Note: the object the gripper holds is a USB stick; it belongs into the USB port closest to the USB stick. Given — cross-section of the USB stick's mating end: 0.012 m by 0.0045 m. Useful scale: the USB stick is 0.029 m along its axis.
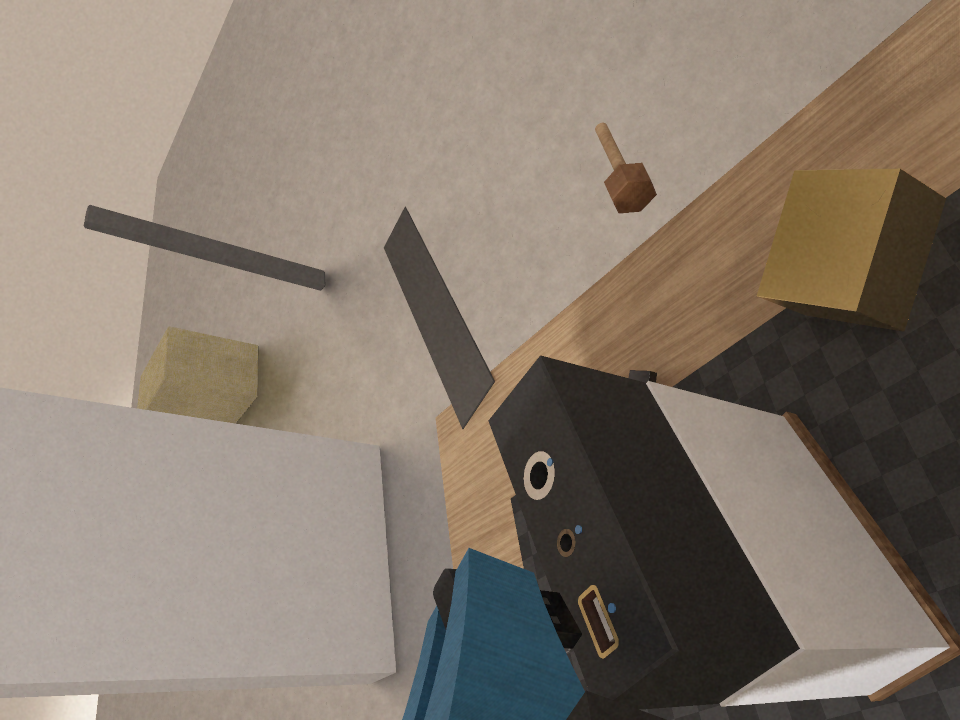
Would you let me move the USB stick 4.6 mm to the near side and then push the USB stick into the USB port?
Not yet. Tilt the USB stick's back end 3 deg toward the bottom of the picture and 2 deg to the near side, pivoting on its tip. Twist it 14 deg clockwise, as seen from its back end. Then make that move, and guide it straight in.
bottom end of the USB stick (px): (566, 620)
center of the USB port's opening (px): (597, 620)
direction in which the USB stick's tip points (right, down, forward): [0.84, 0.24, 0.49]
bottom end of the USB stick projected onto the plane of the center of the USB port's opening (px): (583, 620)
